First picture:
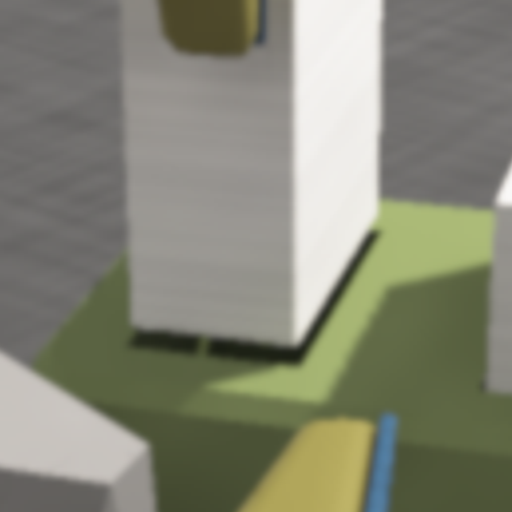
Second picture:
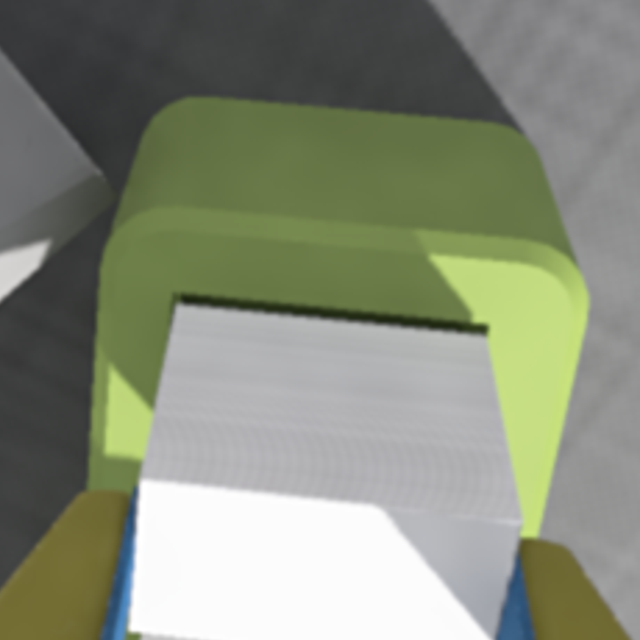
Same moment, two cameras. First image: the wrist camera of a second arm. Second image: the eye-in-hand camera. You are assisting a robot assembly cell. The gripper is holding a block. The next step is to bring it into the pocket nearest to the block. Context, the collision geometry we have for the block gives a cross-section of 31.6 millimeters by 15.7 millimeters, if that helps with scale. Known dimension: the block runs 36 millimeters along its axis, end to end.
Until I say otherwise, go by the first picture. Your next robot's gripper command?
It's lined up and straight, so push it straight in.
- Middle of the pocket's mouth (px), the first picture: (260, 285)
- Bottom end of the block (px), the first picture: (260, 269)
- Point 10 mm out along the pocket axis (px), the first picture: (260, 190)
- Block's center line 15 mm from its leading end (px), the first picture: (259, 124)
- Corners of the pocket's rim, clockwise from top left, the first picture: (226, 214), (382, 230), (300, 368), (124, 346)
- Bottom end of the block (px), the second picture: (320, 387)
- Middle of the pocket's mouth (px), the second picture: (320, 379)
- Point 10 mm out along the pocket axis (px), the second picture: (319, 424)
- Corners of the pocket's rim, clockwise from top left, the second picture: (172, 291), (490, 323), (462, 465), (160, 432)
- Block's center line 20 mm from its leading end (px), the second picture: (319, 483)
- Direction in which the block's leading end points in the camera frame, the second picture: [0.13, -0.48, 0.86]
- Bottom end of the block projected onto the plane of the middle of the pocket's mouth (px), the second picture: (320, 379)
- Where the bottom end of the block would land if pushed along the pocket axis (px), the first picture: (261, 285)
